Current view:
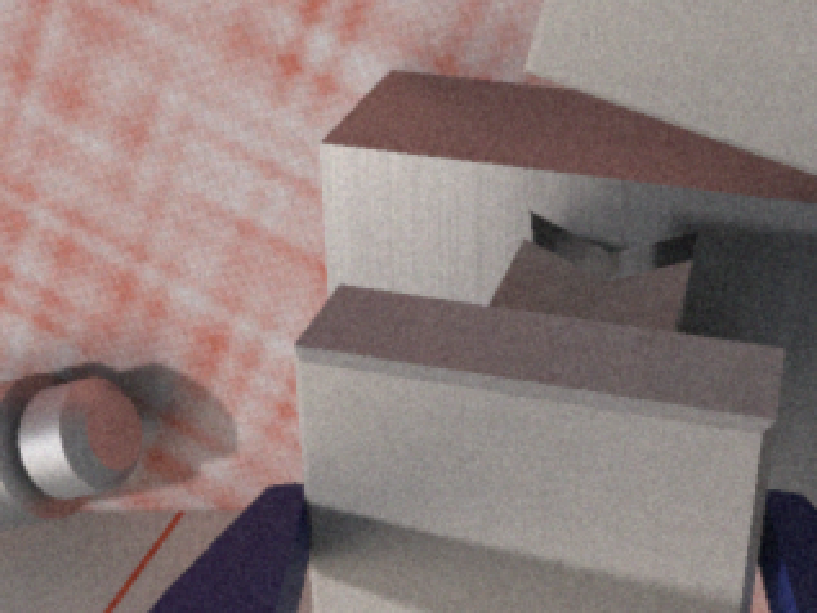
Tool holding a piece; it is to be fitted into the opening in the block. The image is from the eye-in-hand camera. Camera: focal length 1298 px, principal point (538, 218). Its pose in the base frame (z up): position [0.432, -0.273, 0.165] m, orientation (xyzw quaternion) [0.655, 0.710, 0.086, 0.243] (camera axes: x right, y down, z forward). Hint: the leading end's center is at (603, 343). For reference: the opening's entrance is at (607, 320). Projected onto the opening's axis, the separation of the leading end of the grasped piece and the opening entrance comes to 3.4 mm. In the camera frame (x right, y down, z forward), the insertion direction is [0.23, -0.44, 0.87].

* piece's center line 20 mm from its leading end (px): (569, 437)
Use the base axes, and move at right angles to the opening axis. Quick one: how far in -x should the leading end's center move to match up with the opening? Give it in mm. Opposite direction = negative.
1.2
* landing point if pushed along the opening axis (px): (608, 329)
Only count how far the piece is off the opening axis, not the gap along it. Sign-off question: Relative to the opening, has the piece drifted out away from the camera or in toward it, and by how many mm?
Out away from the camera, 1.1 mm
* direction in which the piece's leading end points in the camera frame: [0.23, -0.44, 0.87]
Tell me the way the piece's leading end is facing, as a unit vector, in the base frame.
[0.00, 0.00, -1.00]
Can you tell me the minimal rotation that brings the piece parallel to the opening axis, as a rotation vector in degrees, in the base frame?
[0, 0, 0]
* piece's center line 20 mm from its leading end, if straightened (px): (569, 437)
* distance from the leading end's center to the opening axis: 1.2 mm
